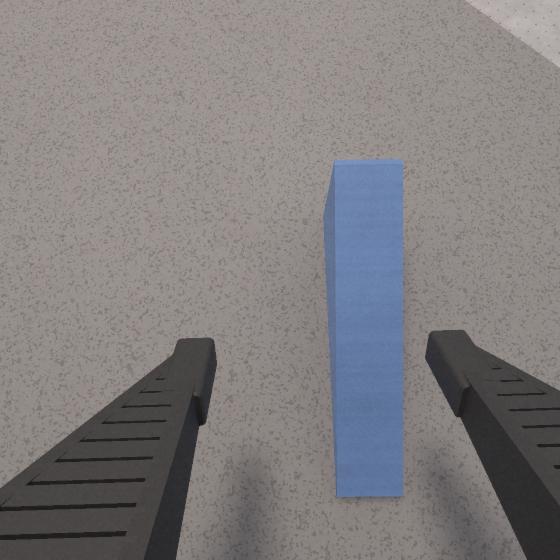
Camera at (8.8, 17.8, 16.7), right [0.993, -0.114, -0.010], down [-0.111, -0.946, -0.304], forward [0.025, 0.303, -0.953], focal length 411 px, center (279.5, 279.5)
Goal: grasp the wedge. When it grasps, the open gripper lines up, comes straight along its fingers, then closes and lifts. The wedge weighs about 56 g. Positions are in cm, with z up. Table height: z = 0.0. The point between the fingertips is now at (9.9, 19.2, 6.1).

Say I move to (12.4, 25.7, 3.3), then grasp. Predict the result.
It's held firmly, and lifts cleanly.

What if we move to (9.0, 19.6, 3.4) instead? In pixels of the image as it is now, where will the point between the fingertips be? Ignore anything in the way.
(284, 350)
